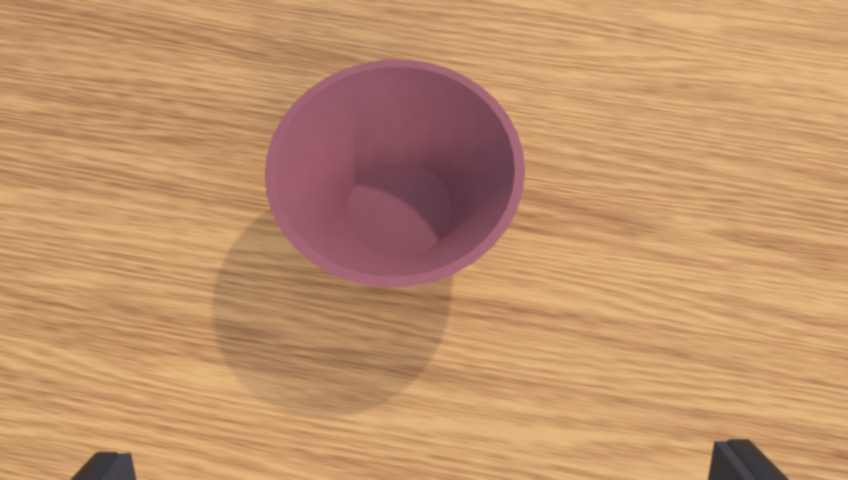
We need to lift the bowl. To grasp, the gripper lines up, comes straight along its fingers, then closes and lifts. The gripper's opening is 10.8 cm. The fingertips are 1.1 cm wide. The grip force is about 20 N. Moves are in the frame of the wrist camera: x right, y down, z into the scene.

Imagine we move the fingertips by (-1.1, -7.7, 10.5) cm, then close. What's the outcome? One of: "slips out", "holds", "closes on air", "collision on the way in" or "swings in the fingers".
holds

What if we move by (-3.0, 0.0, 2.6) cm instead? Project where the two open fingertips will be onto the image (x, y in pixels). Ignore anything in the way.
(66, 428) and (525, 419)
